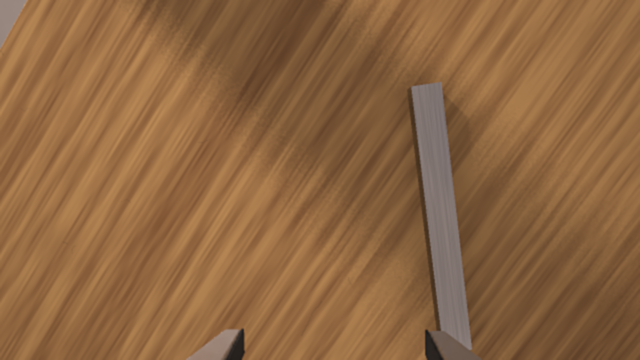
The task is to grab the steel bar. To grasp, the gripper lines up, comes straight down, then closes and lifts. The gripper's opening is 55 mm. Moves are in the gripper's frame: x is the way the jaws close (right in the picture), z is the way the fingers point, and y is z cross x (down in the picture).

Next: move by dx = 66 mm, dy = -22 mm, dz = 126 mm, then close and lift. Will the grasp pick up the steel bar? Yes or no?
Yes

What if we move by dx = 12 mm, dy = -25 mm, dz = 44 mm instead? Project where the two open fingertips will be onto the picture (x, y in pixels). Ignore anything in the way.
[296, 229] and [431, 229]

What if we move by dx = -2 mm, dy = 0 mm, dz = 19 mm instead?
[249, 313] and [405, 314]
